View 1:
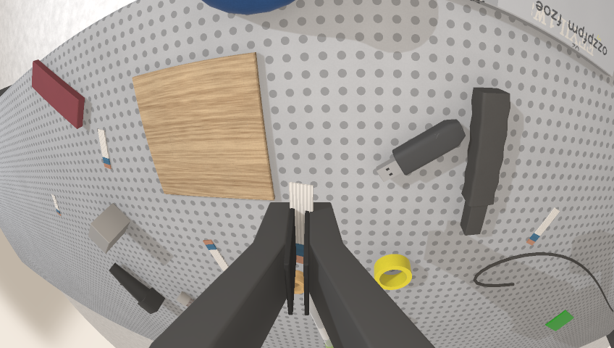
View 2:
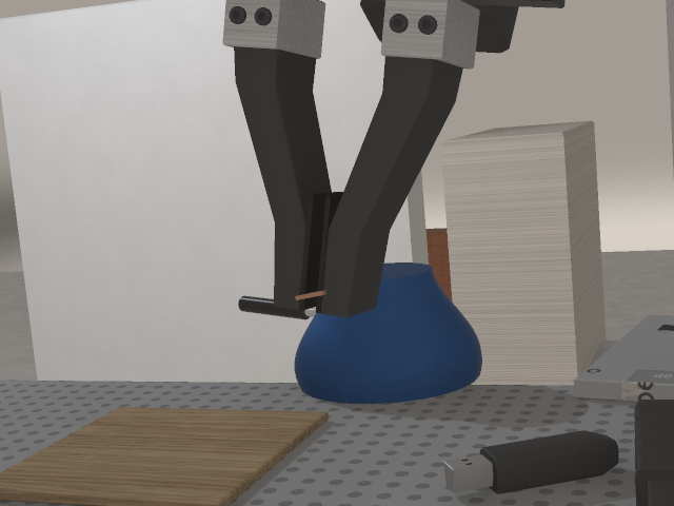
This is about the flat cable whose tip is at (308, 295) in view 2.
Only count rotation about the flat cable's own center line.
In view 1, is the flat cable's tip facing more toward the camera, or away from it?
Away
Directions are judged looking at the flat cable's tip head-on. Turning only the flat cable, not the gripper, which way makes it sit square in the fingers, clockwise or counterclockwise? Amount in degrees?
19° clockwise
